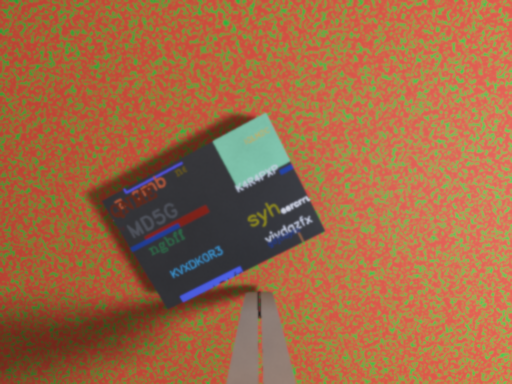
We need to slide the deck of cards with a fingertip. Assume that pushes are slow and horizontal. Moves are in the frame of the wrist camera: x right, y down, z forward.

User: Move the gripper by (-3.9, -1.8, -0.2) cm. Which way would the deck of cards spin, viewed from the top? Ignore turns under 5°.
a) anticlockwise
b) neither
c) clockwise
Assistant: c
